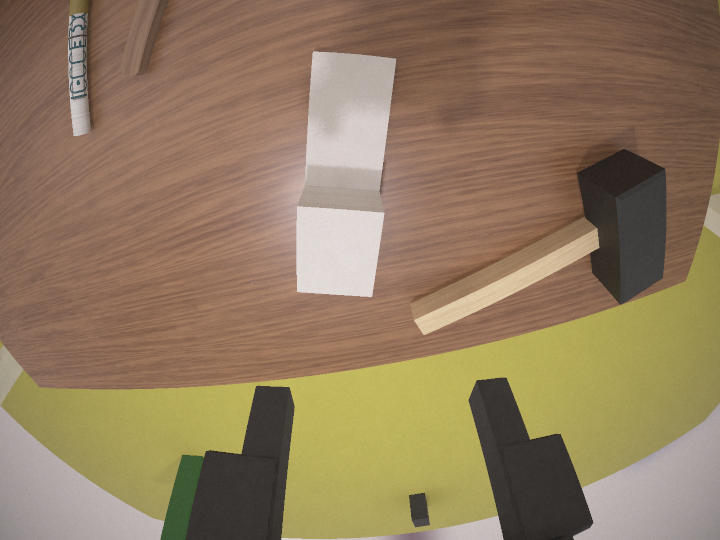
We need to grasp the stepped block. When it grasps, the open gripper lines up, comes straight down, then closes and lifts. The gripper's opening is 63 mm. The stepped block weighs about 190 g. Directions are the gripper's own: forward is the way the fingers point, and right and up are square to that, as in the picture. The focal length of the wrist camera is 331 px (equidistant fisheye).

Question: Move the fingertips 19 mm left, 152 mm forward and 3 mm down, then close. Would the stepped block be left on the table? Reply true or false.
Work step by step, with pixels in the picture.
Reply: Open fingertips: (296, 218) and (383, 216)
Their height above the table: 10 mm
Way in: clear.
The fingers overlap it by 38 mm from their tips.
Width at the pads: 52 mm
Once gripped, the pads press on it about 5° from head-on.
Weight: about 190 g
Center of mass: (340, 211), 8 mm horizontally from the middle of where it's gripped
The pads can hold that.
Answer: false

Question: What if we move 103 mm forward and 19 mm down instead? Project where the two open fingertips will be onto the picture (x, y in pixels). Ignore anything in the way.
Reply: (318, 274) and (419, 272)

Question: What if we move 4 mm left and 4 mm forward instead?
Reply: (281, 387) and (458, 382)
